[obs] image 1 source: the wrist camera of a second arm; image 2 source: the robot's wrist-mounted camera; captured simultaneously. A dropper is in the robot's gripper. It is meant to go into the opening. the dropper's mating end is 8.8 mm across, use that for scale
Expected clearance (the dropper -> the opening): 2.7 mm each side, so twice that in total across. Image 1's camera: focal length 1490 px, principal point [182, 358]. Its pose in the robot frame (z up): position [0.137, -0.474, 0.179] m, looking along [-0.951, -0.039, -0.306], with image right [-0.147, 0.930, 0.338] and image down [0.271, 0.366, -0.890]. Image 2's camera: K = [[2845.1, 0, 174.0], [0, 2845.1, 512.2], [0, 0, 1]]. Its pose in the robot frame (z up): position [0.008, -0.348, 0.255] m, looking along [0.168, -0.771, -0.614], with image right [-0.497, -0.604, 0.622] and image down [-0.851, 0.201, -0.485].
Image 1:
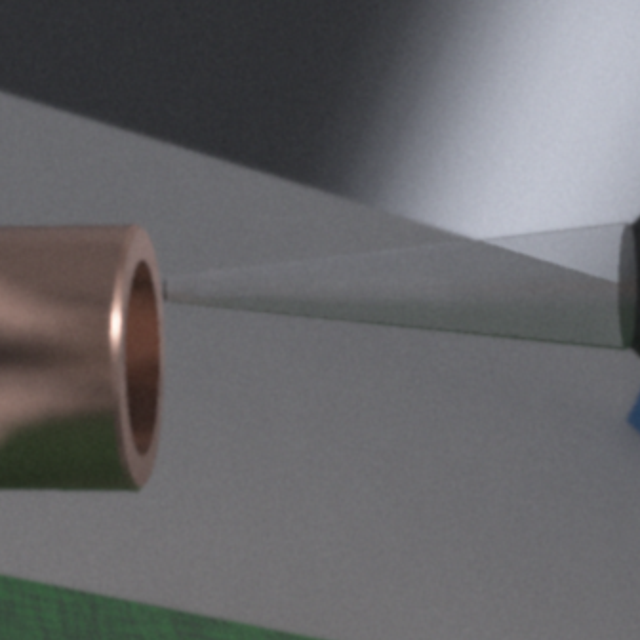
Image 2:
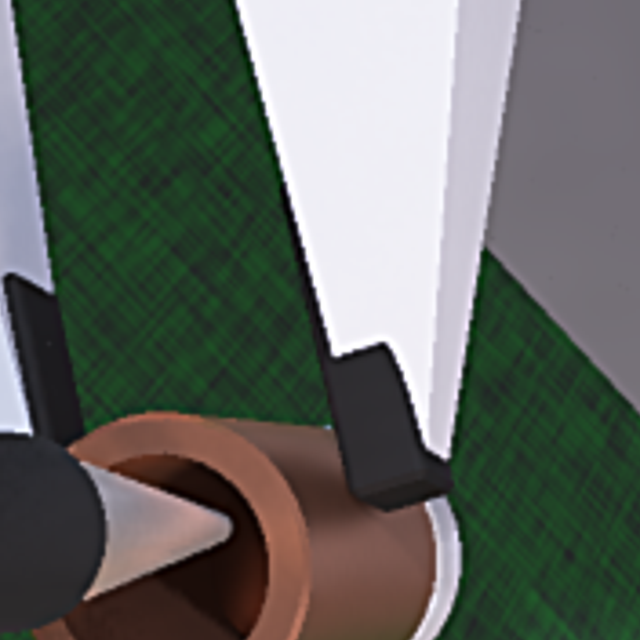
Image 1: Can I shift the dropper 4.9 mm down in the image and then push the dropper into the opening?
Yes. It's already straight, so go ahead.
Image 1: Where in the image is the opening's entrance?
[143, 358]
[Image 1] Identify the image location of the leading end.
[164, 289]
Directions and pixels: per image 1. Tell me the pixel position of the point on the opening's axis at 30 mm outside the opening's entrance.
[572, 358]
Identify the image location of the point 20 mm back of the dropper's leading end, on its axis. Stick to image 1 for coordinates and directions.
[451, 287]
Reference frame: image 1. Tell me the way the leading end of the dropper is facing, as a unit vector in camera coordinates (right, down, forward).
[-0.99, 0.00, 0.15]
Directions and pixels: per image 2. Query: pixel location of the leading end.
[217, 527]
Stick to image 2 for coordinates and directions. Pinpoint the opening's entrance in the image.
[159, 569]
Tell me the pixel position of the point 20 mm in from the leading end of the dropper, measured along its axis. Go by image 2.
[102, 530]
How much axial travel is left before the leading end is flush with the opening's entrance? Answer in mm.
1.8 mm
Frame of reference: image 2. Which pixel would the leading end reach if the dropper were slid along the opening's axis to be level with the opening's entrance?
[226, 527]
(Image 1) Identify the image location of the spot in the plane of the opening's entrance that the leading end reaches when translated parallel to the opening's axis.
[140, 289]
